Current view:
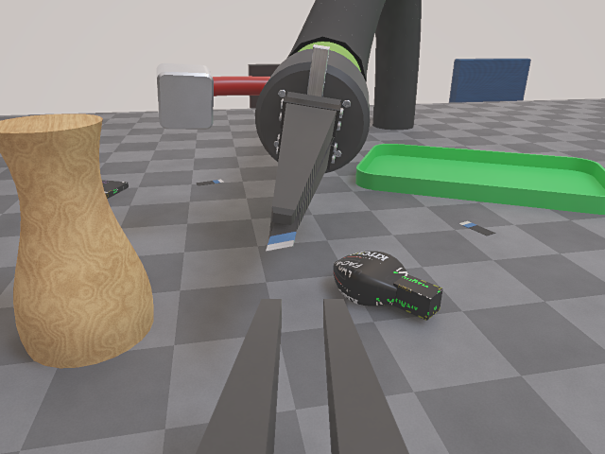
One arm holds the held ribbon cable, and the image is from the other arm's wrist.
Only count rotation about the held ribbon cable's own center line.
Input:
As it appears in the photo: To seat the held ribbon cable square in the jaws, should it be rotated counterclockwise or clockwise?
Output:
clockwise

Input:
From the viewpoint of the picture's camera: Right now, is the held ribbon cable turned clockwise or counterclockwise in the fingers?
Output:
counterclockwise

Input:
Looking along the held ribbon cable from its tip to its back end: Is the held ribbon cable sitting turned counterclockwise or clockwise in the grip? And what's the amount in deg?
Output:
counterclockwise, 23.9°

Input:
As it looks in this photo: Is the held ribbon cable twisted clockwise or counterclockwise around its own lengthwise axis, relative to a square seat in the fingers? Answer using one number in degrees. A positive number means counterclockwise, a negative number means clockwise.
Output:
23.9
